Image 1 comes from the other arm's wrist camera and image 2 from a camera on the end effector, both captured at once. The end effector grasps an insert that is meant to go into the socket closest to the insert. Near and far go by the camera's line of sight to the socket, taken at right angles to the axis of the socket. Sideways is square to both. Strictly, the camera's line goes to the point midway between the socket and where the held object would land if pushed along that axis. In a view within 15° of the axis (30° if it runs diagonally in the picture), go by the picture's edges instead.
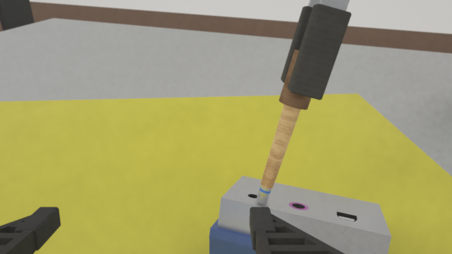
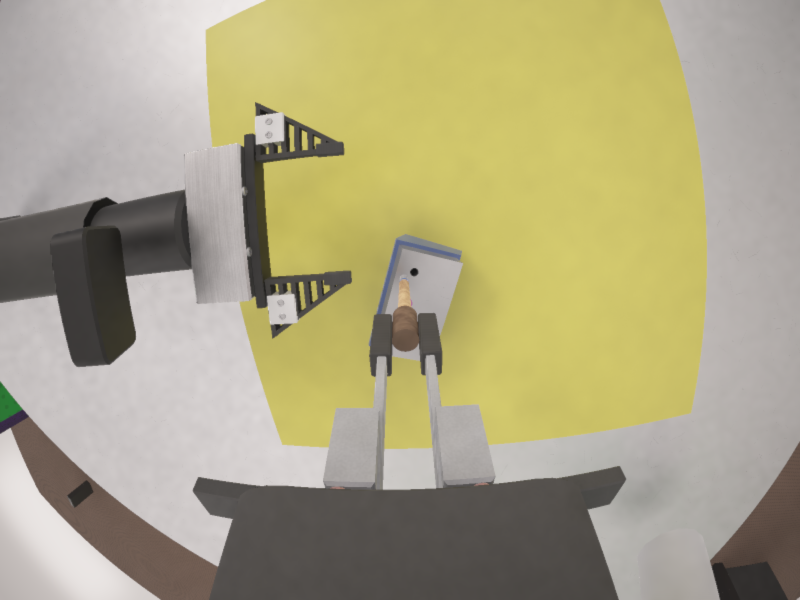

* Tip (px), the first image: x=261, y=200
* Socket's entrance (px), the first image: x=253, y=196
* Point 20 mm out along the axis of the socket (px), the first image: x=259, y=154
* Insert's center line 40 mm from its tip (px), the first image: x=289, y=116
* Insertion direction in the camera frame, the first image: [-0.12, 0.98, 0.16]
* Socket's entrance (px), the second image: x=414, y=272
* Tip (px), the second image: x=403, y=278
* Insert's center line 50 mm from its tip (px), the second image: x=405, y=321
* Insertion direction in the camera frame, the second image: [-0.14, -0.33, 0.93]
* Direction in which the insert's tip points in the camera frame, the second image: [-0.01, -0.46, 0.89]
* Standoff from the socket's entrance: 0.6 mm
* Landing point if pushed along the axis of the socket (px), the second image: x=403, y=277
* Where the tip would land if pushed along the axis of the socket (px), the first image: x=261, y=202
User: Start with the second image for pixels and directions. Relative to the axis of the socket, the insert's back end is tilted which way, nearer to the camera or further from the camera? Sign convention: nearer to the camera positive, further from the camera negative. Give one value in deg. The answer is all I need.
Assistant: -3
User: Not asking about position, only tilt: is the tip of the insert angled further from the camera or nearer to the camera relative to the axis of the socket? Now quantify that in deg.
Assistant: Nearer, 3°
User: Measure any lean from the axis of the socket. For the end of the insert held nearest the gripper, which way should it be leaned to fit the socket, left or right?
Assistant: right
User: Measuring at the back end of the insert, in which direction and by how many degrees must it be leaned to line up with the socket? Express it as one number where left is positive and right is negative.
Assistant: -10°
